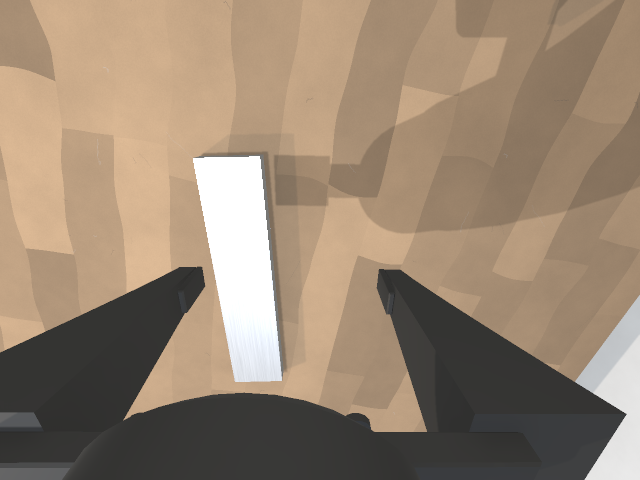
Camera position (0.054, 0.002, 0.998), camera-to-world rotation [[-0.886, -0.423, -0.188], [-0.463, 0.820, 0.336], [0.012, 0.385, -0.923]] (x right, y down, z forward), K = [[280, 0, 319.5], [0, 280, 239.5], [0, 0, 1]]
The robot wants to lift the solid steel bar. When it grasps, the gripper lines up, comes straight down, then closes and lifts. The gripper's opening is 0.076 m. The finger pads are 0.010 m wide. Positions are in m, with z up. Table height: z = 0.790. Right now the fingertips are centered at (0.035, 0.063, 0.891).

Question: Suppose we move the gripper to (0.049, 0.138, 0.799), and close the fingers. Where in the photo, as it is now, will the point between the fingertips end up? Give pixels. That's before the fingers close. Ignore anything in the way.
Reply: (245, 285)

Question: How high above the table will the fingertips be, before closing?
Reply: 0.009 m

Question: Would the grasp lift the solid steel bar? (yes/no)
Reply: yes

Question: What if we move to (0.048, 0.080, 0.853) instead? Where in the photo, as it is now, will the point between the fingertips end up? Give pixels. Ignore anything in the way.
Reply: (263, 258)

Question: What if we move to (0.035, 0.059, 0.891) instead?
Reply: (295, 270)

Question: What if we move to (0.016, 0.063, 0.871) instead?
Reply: (328, 273)

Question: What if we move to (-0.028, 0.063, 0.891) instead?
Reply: (410, 329)
